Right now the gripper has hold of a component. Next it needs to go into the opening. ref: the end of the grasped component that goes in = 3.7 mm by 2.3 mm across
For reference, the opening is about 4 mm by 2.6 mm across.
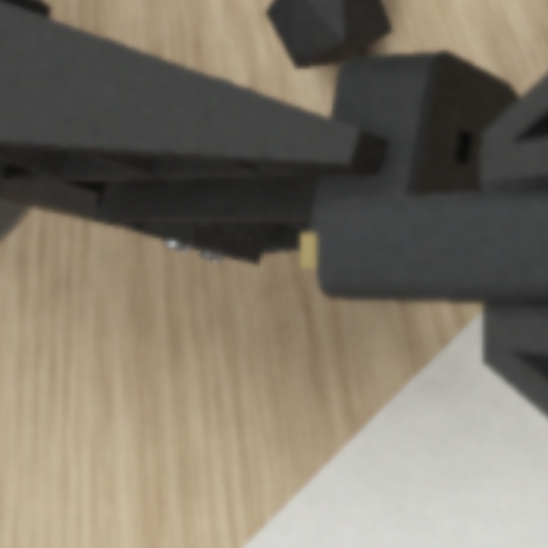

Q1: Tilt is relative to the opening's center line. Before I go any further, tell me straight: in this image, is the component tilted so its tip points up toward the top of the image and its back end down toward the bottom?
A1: No
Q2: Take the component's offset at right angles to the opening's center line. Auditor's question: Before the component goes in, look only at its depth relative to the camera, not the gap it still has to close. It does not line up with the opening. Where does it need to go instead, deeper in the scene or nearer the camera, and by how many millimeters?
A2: Deeper in the scene, 31 mm
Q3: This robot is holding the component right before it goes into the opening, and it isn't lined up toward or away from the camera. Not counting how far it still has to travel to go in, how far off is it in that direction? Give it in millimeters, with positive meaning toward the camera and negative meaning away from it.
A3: +31 mm
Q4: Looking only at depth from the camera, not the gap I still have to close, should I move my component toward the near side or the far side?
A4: Toward the far side.
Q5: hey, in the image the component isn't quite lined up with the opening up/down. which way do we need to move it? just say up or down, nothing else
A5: up
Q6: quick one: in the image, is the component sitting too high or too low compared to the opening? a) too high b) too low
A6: b
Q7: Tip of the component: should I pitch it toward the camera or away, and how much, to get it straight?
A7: Toward, 12°
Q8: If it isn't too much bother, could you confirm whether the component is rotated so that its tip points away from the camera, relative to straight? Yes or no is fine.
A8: Yes
